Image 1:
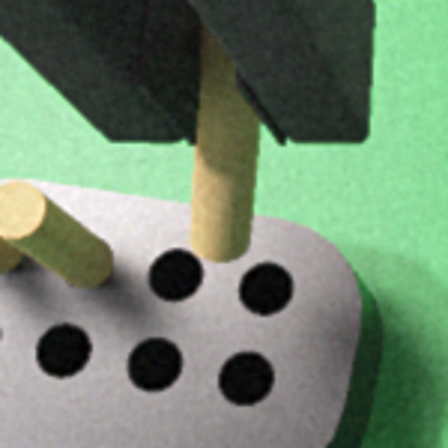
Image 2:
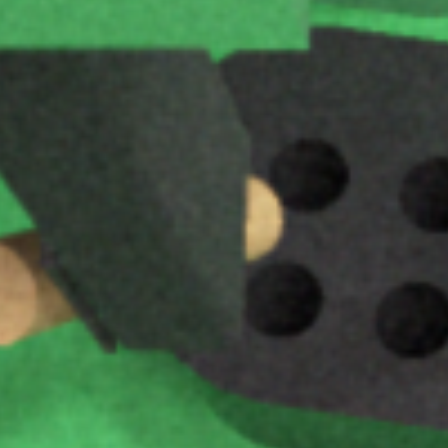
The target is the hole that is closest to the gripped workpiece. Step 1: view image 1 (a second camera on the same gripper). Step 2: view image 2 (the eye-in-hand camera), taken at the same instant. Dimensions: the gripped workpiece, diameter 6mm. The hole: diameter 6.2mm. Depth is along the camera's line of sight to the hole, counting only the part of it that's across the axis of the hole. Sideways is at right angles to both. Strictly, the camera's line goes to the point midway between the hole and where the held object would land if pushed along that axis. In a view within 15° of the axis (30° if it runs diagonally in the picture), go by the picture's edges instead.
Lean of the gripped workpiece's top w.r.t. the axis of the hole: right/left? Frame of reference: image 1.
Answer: Right
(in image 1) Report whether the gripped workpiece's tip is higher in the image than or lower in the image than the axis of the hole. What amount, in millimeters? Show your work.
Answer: Bottom at (220, 240), hole at (266, 288)
Gap along the axis ≈ 19.1 mm
Pushed straight in, it lands at (264, 284)
Its miss has a component of 4.7 px up in the image
Scale that way ≈ 8.8 px/mm
Offset = 4.7 / 8.8 = 0.5 mm
So: 0.5 mm higher
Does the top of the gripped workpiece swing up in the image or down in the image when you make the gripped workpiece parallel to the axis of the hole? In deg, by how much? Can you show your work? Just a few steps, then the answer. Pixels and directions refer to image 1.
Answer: Bottom at (220, 240)
20 mm back along its center line: (231, 98)
If it were straight, that would be at (163, 183)
The difference has a component of 95.7 px up in the image
At about 10.49 px/mm, that's 95.7 / 10.49 = 9.1 mm
Its top leans asin(9.1 / 20) = 27° that way, so its bottom points down in the image
So: 27° down
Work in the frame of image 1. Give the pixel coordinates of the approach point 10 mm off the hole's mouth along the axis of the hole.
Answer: (244, 267)
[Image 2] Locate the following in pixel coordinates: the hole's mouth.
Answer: (282, 300)
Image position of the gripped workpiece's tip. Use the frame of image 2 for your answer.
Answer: (240, 217)
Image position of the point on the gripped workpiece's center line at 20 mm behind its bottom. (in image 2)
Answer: (107, 258)
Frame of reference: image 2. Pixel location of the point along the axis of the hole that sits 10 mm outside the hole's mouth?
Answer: (260, 255)
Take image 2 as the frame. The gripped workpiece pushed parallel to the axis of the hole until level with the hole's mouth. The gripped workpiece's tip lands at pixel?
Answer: (285, 306)
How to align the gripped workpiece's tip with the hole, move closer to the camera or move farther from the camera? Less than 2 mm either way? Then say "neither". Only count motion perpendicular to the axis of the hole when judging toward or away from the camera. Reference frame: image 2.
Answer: neither
